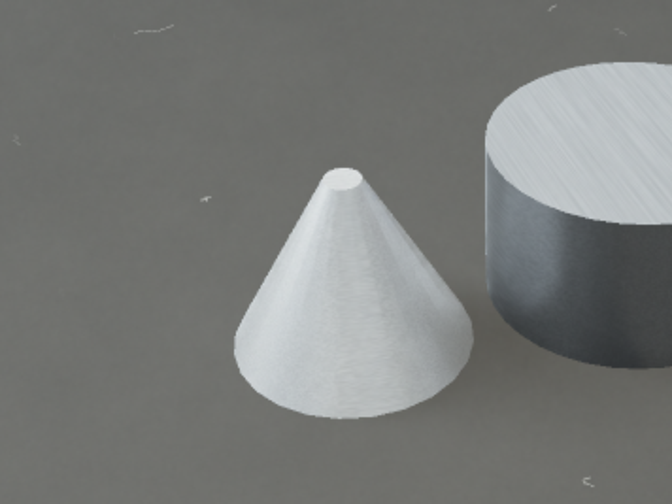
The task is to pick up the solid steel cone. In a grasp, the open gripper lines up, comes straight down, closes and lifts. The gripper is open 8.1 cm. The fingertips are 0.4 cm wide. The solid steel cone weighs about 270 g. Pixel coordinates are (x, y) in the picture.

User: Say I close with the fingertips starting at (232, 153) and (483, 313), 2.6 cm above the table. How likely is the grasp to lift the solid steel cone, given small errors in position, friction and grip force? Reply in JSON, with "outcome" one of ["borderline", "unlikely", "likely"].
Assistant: {"outcome": "borderline"}
